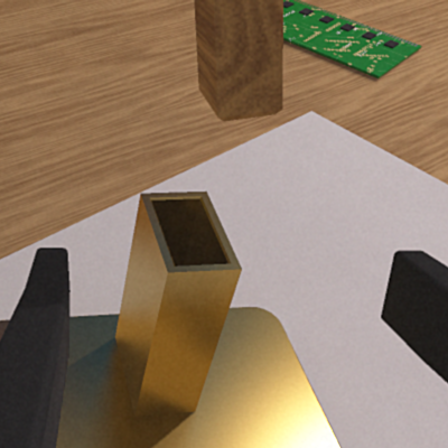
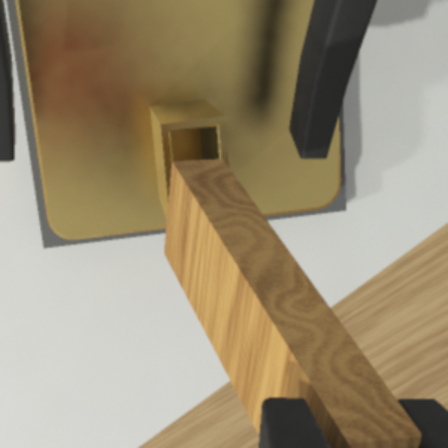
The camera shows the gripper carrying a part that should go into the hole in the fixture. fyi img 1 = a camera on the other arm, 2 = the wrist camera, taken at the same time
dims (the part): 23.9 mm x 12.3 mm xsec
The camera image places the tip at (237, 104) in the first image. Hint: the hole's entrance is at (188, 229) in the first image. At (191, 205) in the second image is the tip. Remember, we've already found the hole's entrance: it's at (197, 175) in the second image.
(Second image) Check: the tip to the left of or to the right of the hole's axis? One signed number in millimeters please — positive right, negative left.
-4.6

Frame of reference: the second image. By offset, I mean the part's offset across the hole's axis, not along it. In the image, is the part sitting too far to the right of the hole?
No

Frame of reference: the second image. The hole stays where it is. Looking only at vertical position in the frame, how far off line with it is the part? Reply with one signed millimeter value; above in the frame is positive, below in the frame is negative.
-2.2 mm

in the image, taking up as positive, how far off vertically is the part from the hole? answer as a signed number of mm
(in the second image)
-2.2 mm

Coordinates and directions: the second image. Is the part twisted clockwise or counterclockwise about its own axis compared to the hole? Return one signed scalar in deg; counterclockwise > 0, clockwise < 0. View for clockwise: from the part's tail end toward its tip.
-7.8

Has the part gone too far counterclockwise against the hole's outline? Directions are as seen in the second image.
No

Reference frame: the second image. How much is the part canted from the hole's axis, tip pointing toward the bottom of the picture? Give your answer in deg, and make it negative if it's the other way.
-16.0

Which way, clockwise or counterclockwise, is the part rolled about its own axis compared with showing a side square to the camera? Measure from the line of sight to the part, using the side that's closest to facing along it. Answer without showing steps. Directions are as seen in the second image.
clockwise

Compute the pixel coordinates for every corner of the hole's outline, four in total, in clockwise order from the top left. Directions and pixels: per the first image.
(151, 198), (200, 197), (229, 262), (175, 265)

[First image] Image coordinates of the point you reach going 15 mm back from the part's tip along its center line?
(235, 29)

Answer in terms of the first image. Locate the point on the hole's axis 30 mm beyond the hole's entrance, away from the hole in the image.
(215, 118)

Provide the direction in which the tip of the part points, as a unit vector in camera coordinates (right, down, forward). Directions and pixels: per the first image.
[0.14, 0.88, 0.46]

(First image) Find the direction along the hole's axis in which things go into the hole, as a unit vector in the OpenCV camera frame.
[-0.06, 0.72, 0.69]

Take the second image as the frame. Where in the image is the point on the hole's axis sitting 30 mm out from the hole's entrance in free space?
(209, 194)

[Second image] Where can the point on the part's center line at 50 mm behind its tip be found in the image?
(258, 315)

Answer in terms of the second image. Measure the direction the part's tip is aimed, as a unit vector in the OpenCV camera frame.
[-0.21, -0.62, 0.76]

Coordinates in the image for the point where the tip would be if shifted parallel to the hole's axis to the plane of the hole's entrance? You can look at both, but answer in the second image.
(180, 183)

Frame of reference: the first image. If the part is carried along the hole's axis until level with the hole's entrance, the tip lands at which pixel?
(206, 223)

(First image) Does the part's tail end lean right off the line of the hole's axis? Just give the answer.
no

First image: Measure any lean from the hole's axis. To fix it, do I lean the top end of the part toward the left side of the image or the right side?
Right side

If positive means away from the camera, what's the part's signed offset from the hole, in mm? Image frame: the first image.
+3.5 mm
